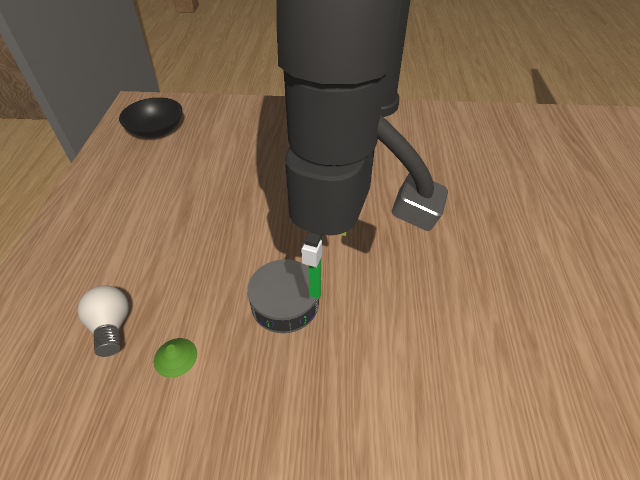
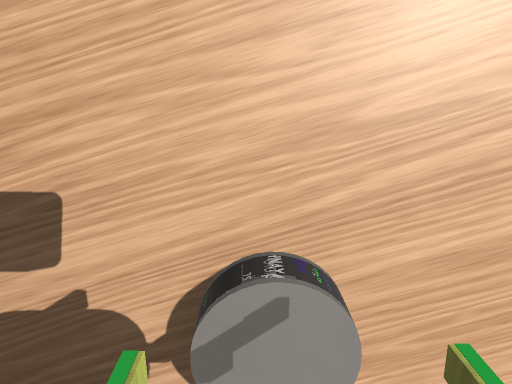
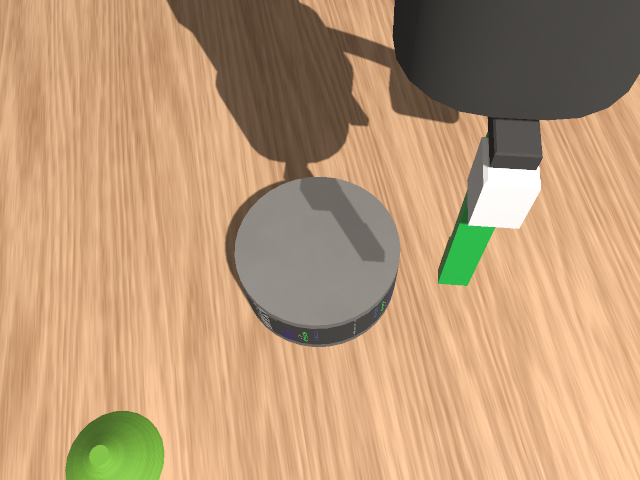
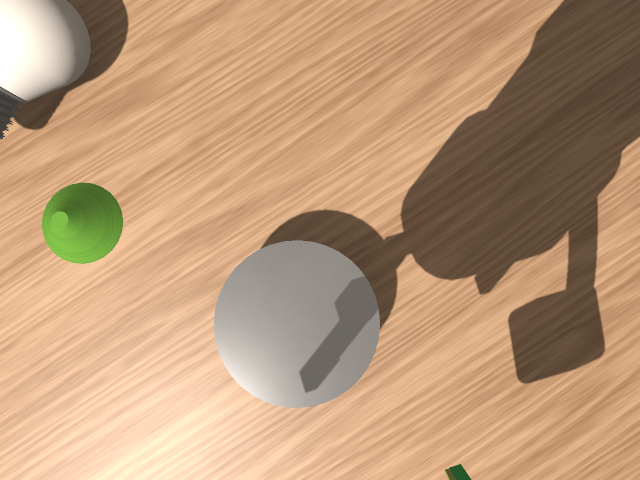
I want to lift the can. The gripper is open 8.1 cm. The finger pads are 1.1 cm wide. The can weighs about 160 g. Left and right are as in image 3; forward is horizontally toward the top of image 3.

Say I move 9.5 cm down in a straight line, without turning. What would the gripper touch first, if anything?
Nothing
